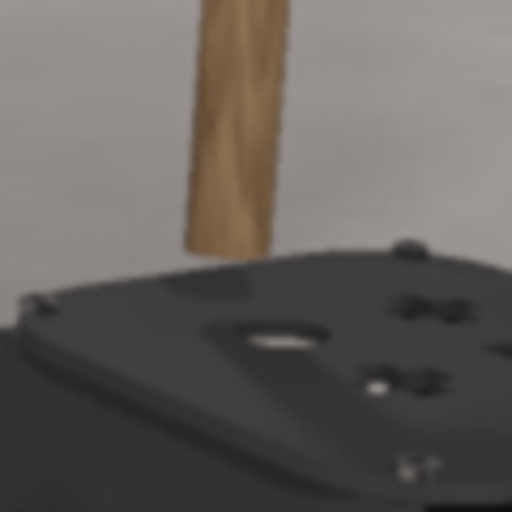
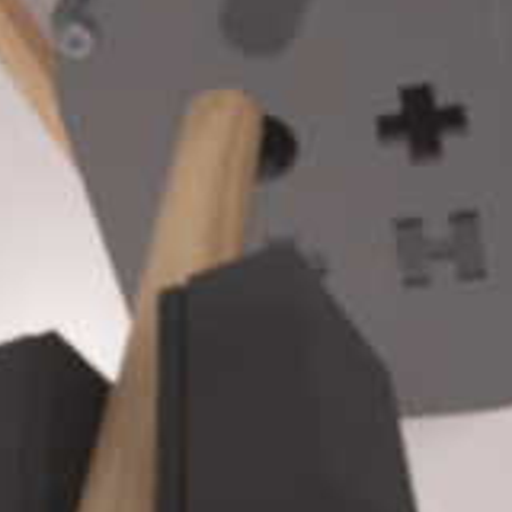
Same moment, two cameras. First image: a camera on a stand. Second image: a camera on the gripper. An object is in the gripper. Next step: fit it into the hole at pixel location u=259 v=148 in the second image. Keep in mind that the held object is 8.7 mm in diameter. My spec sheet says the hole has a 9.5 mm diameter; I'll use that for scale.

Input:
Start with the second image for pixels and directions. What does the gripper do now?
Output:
Swing the object's rear end 4 degrees farther from the camera, pivoting on its tip. Move the object 5 mm right and 6 mm farther from the camera. Then slide it straight in.
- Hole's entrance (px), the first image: (283, 332)
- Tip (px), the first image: (227, 251)
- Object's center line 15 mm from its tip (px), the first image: (238, 100)
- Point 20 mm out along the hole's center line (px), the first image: (301, 133)
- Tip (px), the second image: (222, 125)
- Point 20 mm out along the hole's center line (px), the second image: (239, 246)
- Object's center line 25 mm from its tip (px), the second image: (197, 240)
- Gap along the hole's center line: 7 mm
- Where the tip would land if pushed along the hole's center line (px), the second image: (229, 95)
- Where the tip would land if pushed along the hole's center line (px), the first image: (221, 315)
